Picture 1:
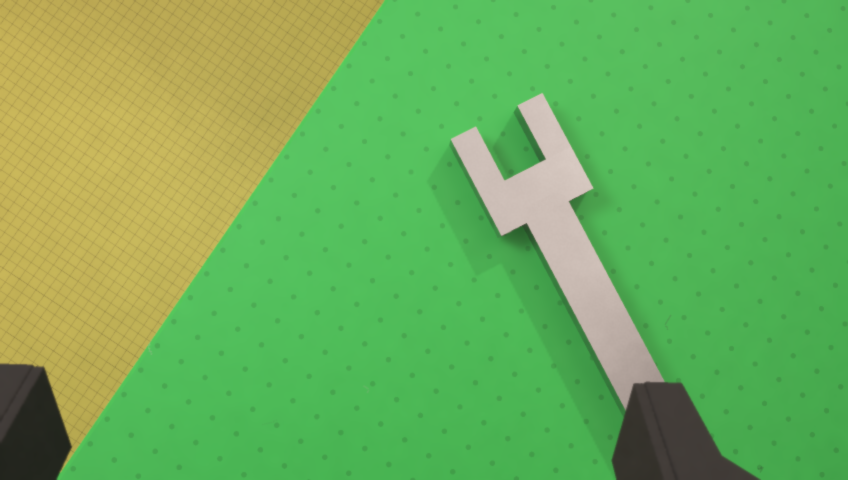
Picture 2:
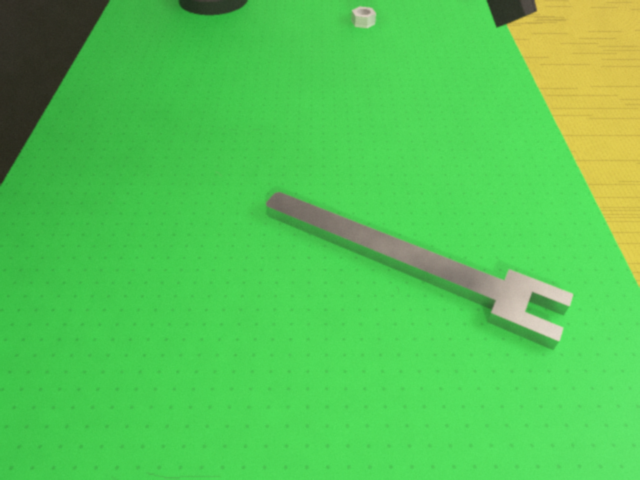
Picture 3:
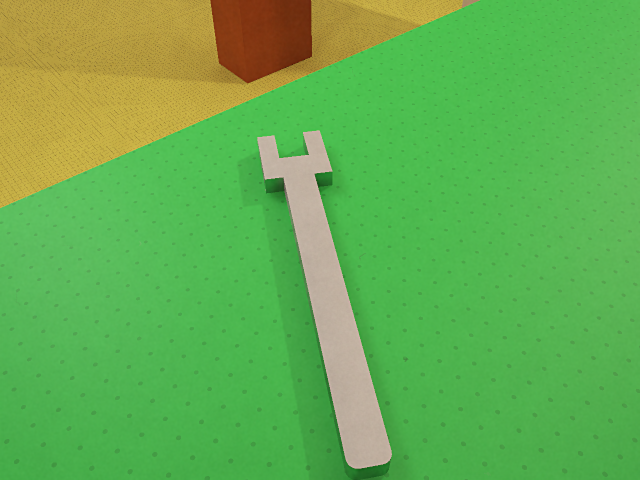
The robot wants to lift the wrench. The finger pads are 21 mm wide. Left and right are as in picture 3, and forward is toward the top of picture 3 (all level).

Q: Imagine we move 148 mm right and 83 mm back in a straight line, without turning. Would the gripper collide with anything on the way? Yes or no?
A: No
